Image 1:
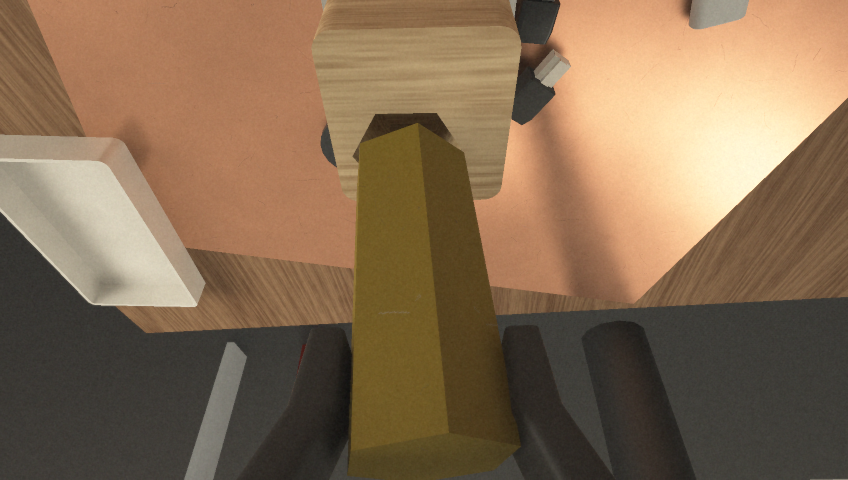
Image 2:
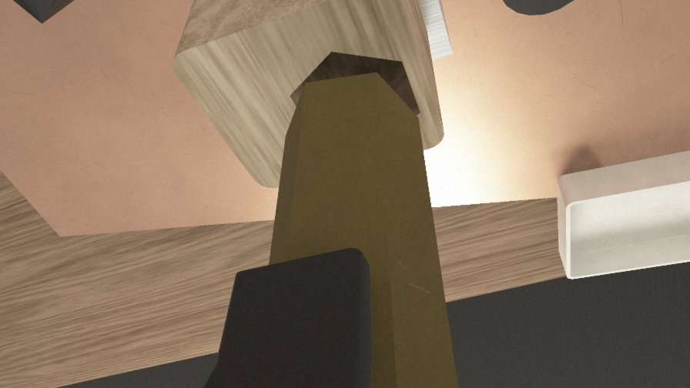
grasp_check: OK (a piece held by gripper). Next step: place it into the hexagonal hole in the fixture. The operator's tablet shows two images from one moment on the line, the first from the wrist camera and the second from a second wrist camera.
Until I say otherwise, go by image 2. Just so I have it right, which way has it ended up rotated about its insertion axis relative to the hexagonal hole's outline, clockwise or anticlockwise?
Anticlockwise
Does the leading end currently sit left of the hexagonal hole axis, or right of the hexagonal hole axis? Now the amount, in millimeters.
1.5 mm left
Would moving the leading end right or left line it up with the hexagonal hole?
right
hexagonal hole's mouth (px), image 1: (408, 155)
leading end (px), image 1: (408, 170)
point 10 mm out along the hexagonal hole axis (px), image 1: (407, 174)
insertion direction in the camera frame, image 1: [0.00, -0.76, 0.65]
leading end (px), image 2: (351, 126)
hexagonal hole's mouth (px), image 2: (355, 104)
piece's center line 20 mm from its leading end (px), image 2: (351, 174)
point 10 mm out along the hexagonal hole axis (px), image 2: (356, 127)
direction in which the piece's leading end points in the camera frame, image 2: [0.01, -0.71, 0.70]
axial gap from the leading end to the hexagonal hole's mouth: 9.8 mm
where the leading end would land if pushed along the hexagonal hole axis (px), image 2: (350, 104)
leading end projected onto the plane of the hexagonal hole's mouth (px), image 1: (409, 152)
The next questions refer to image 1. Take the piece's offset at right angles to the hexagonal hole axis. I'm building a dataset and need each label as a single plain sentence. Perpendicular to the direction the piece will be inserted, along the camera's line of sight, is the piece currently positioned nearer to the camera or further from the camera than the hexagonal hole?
It is positioned nearer to the camera.
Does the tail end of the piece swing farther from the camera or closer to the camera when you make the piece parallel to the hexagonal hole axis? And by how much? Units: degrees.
1° closer
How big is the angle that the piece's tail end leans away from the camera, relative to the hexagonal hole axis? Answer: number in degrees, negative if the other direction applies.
1
